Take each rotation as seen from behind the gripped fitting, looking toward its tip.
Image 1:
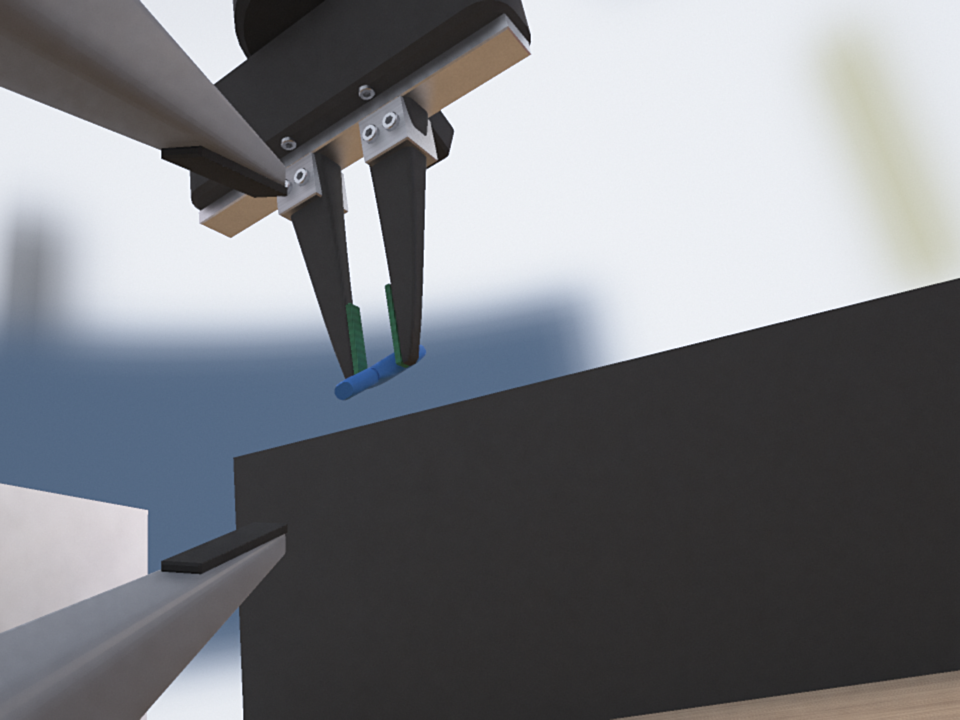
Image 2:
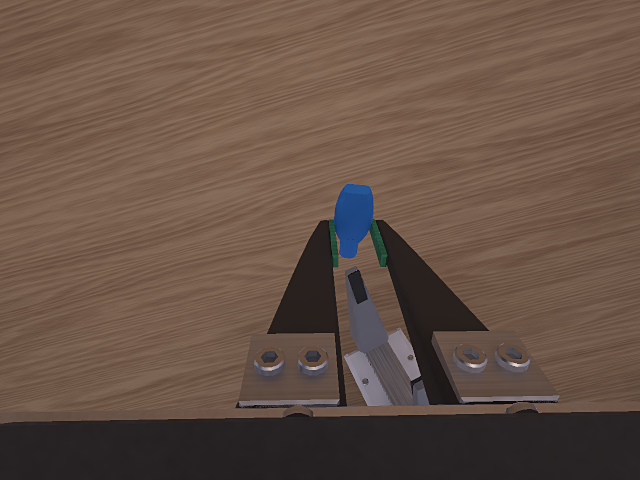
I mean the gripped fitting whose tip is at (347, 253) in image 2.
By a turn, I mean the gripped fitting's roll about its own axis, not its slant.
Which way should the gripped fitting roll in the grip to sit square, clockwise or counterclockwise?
Counterclockwise
